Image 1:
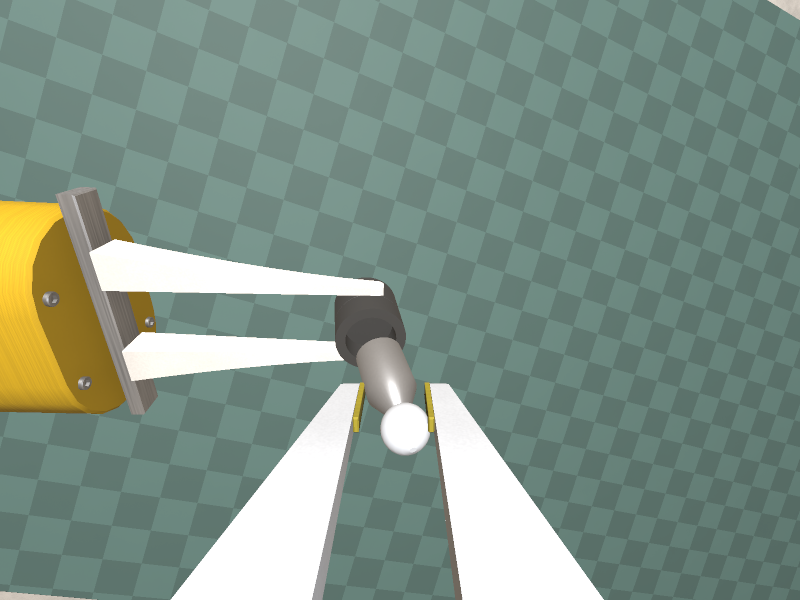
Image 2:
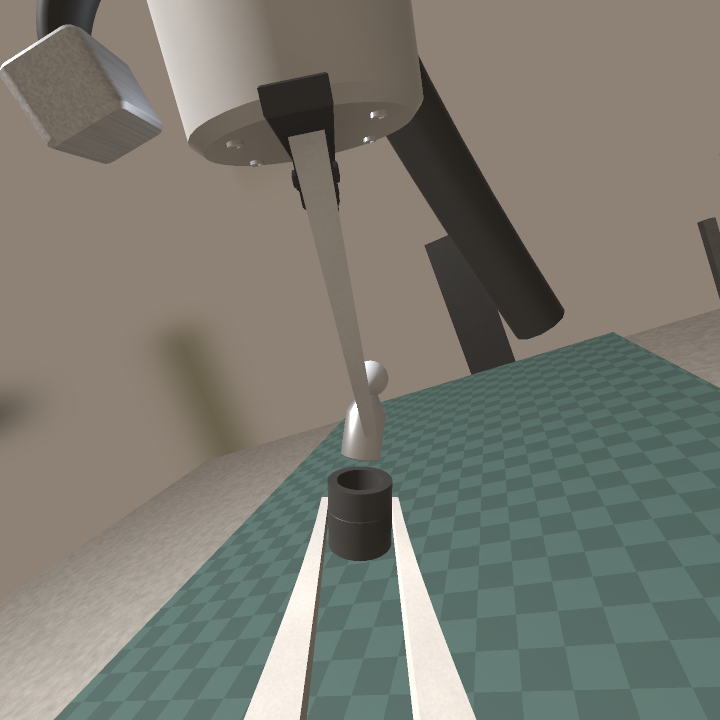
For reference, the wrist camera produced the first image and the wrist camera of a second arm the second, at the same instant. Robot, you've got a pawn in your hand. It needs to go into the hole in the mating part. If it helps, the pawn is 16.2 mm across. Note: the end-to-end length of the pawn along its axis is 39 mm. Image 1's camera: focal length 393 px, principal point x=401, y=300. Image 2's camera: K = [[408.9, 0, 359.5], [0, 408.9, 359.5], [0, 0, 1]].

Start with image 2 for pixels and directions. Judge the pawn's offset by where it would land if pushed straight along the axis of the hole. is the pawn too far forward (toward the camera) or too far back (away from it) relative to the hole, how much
too far back, 2 mm
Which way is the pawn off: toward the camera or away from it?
Away from the camera, 2 mm.
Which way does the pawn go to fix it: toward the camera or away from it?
Toward the camera, 2 mm.
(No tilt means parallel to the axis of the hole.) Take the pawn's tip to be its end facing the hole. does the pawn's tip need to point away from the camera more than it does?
yes
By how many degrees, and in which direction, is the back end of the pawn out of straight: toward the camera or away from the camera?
8°, away from the camera
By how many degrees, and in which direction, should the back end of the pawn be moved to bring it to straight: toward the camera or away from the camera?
8°, toward the camera
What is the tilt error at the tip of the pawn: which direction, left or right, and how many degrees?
Left, 7°
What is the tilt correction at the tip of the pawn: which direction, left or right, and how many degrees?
Right, 7°
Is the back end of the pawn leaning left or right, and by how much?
Right, 7°
